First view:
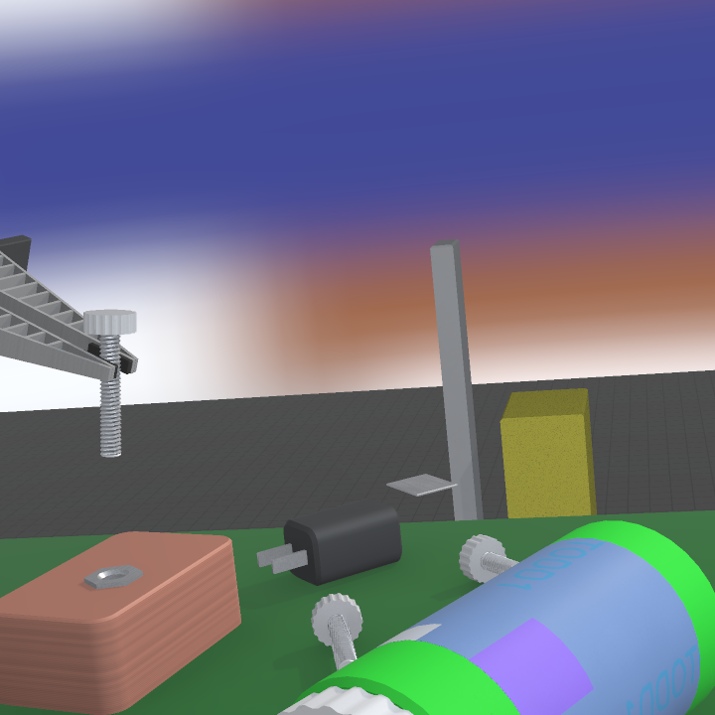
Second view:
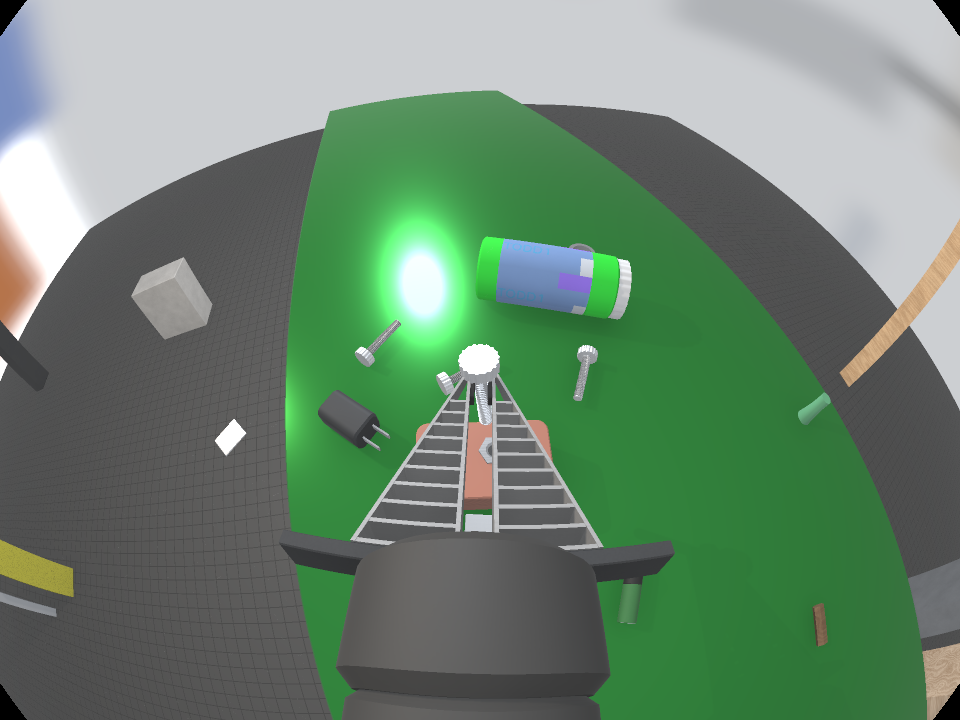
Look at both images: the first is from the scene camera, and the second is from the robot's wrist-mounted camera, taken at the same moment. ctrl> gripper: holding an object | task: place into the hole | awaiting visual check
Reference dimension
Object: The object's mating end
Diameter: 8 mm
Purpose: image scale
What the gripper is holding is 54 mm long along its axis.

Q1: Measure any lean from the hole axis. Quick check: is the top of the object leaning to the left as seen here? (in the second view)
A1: Yes.

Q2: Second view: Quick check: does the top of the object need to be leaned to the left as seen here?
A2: No.

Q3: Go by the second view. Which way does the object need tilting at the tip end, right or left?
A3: Left

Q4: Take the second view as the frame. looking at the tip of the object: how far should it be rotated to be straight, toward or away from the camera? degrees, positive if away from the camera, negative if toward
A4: +4.6°

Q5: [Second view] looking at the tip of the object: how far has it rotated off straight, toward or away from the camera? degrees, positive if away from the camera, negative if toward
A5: -4.6°

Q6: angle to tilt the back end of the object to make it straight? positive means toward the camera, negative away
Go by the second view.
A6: +4.6°

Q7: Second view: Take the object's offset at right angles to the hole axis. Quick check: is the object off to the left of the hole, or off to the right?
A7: It's off to the left.

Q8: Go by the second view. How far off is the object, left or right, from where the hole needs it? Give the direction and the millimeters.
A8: 7 mm left
